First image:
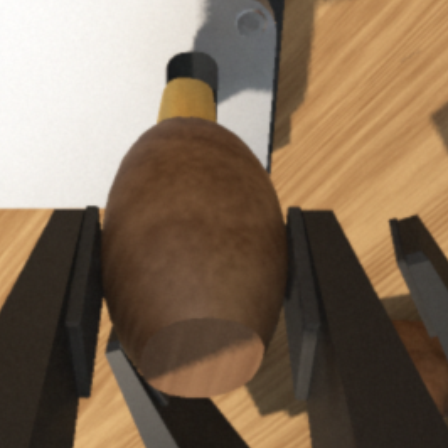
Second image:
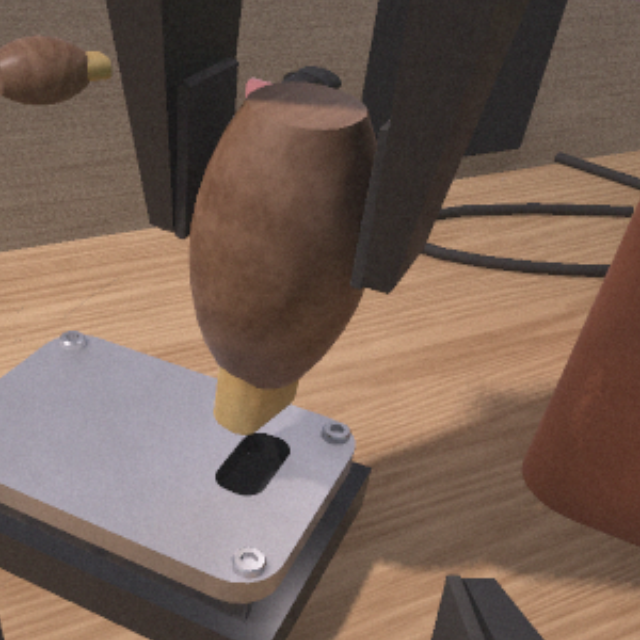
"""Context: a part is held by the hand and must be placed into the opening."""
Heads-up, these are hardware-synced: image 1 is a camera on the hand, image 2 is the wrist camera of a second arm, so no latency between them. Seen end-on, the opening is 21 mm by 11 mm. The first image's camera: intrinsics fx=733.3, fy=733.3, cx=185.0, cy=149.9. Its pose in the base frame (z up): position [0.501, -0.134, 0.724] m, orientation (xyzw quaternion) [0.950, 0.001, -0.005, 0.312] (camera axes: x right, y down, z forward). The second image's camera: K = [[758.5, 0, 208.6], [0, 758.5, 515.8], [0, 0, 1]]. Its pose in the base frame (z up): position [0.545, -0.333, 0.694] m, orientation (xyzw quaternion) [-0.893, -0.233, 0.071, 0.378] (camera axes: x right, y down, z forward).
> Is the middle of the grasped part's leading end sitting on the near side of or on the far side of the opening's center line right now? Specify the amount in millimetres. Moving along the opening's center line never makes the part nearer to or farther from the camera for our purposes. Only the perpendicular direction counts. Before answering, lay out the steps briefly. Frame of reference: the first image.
The first image: leading end at (181, 118), opening at (191, 94)
The second image: leading end at (254, 406), opening at (253, 462)
Let g be the gap along the axis, d the offset away from the first image's camera, and s the offset to the right in the first image
s ≈ -2.0 mm
In the first image it looks 4.7 mm out along the axis: 0.53 g + 0.85 d + 0.01 s = 4.7
In the second image it looks 11.3 mm out along the axis: 0.76 g - 0.6 d - 0.24 s = 11.3
Solving: g = 12.5 mm, d = -2.2 mm
Answer: near side, 2.2 mm
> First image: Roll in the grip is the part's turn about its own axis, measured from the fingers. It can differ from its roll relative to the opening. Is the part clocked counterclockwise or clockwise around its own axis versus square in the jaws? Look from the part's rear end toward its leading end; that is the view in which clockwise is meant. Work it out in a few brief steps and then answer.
Across its leading end, its midline runs from (158, 115) to (204, 121)
Square in the fingers, that would run from (158, 119) to (205, 117)
So it's rolled about 11° clockwise
Answer: clockwise
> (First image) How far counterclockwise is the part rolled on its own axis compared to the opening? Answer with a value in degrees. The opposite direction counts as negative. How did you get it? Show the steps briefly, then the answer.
Across its leading end, its midline runs from (158, 115) to (204, 121)
Matched to the opening, that would run from (158, 119) to (205, 117)
So it's rolled about 11° clockwise
Answer: -11
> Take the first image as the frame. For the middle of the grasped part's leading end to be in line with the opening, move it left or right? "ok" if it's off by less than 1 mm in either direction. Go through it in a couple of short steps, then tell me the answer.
Leading end at (181, 118), opening at (191, 94)
Gap along the axis ≈ 12.4 mm
Pushed straight in, it lands at (182, 85)
Its miss has a component of 9.6 px left
Scale that way ≈ 4.67 px/mm
Offset = 9.6 / 4.67 = 2.1 mm
Answer: right
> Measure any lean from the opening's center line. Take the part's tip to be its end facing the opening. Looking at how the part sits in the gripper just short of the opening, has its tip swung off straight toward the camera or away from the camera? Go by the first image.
Its tip has swung 2° toward the camera.
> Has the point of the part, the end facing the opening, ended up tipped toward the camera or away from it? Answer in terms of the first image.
Toward the camera
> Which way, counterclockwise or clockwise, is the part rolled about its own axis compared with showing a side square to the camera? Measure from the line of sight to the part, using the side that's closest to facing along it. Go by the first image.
clockwise
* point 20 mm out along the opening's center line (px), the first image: (191, 149)
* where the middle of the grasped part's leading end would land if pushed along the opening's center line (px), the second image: (249, 453)
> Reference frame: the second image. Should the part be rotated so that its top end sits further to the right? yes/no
no
